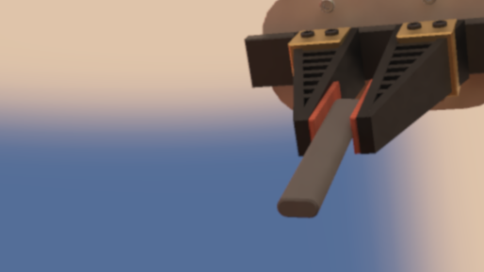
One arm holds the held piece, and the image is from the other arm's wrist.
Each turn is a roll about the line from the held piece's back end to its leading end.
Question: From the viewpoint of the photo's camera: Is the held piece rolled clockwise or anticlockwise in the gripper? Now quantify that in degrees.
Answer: Clockwise, 5°
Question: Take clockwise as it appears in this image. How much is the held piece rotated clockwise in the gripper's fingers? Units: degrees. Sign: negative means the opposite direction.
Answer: 5
